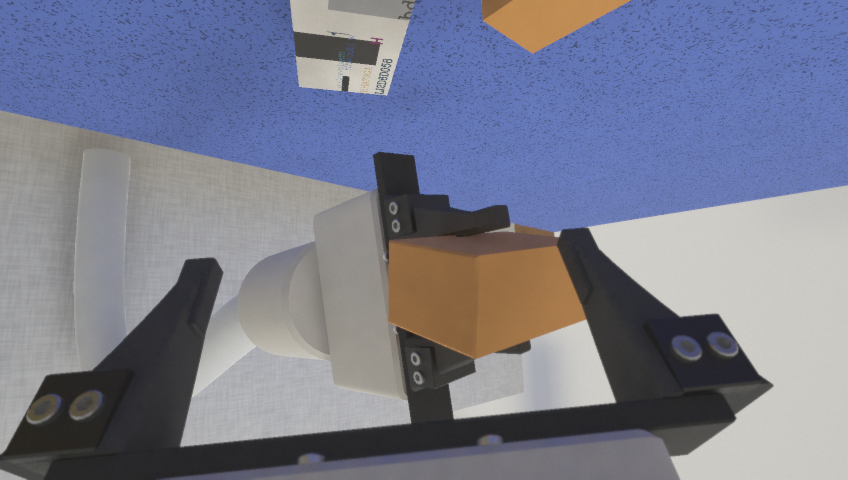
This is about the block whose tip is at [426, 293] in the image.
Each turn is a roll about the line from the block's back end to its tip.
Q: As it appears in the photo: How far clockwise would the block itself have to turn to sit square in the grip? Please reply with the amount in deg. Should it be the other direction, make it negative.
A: -15
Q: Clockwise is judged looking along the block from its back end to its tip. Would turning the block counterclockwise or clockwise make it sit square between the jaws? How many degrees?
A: 15° clockwise
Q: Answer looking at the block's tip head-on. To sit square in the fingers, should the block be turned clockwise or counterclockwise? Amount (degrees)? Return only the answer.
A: 15° counterclockwise
